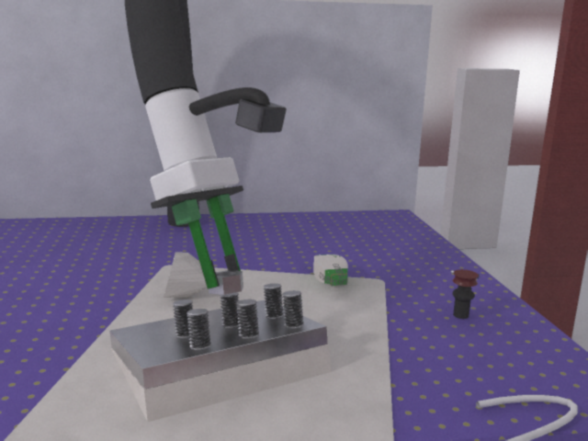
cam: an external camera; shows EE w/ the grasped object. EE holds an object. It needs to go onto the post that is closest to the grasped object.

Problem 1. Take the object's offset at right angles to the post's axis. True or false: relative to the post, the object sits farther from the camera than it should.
False
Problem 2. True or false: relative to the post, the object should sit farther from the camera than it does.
True
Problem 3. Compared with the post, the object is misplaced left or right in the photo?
Left
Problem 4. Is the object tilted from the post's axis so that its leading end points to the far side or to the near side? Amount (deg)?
near side, 1°
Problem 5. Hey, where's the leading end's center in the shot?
(226, 290)
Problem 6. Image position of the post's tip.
(229, 293)
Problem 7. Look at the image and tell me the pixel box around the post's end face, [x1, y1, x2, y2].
[220, 291, 237, 295]
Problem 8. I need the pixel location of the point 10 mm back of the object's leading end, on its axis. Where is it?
(225, 280)
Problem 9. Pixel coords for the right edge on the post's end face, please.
(237, 292)
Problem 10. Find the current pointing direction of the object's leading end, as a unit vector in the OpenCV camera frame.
[0.07, 0.99, 0.12]
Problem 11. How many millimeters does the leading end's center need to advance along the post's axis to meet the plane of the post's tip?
7 mm
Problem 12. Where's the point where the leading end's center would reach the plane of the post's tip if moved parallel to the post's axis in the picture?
(227, 297)
